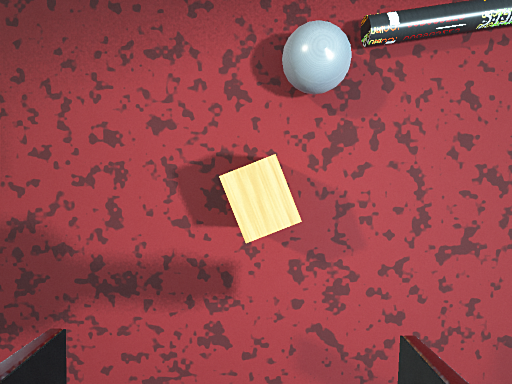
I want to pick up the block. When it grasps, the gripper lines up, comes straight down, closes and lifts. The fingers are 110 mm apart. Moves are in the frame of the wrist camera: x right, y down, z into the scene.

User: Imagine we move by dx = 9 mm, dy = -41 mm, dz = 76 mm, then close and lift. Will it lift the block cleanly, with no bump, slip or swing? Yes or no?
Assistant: Yes
